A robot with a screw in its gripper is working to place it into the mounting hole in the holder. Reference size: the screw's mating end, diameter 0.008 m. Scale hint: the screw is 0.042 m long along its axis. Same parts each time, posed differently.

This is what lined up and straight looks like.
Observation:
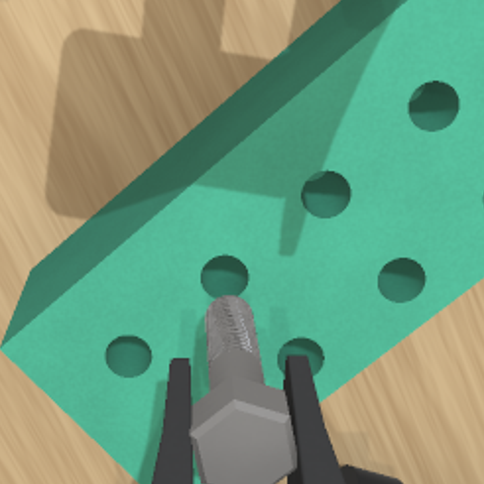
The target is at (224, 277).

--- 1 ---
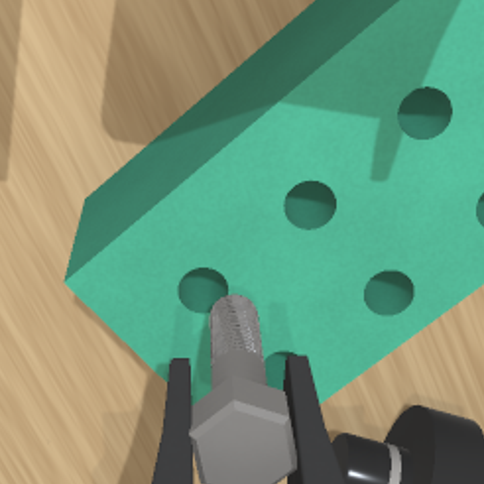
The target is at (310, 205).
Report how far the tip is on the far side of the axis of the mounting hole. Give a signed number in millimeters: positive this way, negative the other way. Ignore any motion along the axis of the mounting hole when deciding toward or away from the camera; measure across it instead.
12.5

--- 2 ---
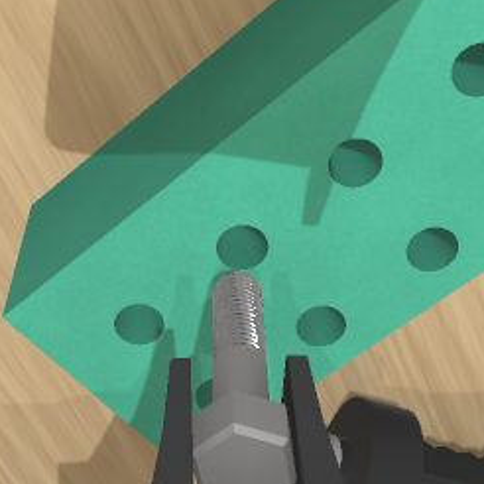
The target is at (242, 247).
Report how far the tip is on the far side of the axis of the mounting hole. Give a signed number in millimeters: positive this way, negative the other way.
3.3

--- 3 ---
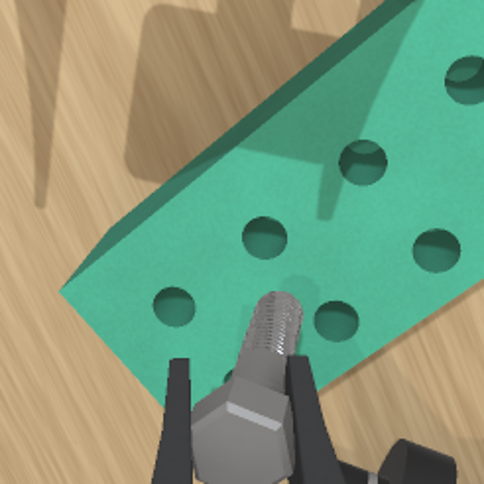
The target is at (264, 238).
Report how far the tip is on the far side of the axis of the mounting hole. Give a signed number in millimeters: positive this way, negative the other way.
1.0

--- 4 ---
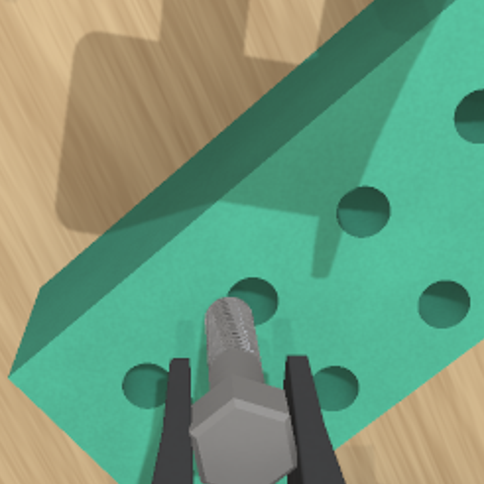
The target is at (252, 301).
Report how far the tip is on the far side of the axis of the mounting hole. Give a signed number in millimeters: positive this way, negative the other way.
0.9

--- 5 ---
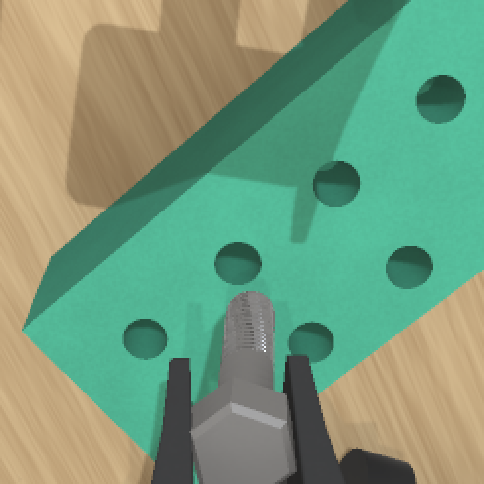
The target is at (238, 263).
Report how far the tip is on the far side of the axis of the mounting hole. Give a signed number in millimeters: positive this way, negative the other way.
-0.8

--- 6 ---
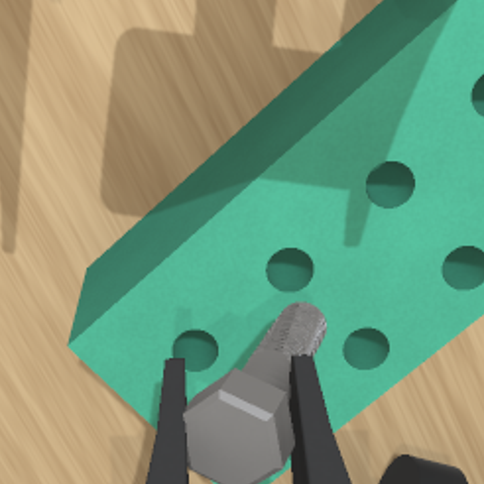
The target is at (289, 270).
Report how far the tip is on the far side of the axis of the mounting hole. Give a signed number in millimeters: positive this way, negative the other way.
1.3
